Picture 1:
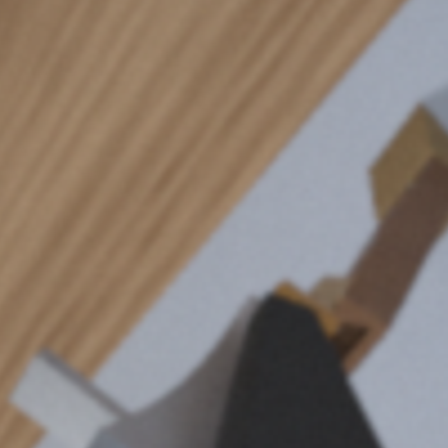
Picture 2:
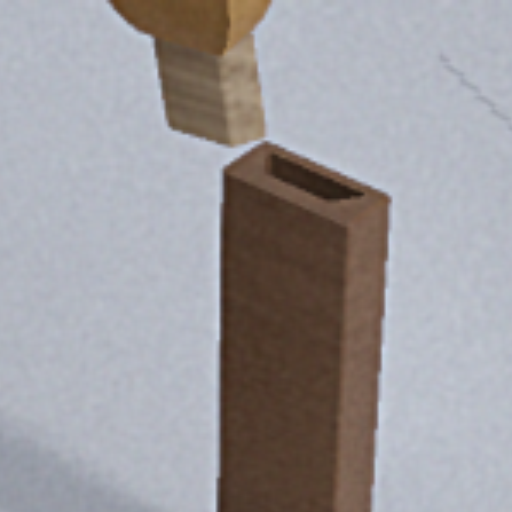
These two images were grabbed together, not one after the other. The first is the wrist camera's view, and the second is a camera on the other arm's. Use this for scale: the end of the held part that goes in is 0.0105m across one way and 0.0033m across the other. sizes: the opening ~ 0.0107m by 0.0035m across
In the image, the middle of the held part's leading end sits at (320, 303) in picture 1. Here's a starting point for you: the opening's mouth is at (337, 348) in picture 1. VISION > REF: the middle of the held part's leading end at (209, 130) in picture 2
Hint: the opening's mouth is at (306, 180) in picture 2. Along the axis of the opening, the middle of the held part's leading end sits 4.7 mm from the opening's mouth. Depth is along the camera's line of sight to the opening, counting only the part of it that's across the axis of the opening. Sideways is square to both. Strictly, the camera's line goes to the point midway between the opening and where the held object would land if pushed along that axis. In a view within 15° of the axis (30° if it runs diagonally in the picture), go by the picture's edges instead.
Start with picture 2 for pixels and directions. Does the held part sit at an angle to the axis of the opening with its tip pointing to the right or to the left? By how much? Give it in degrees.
8° right

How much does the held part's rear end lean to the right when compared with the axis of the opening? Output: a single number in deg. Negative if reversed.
-8

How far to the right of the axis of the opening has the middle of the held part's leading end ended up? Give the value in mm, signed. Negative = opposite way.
-9
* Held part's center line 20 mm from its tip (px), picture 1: (263, 364)
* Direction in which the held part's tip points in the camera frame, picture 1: [0.37, -0.33, 0.87]
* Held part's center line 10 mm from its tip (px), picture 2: (194, 32)
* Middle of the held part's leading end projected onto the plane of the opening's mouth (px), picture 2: (209, 174)
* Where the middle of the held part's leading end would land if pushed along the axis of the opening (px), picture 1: (331, 285)
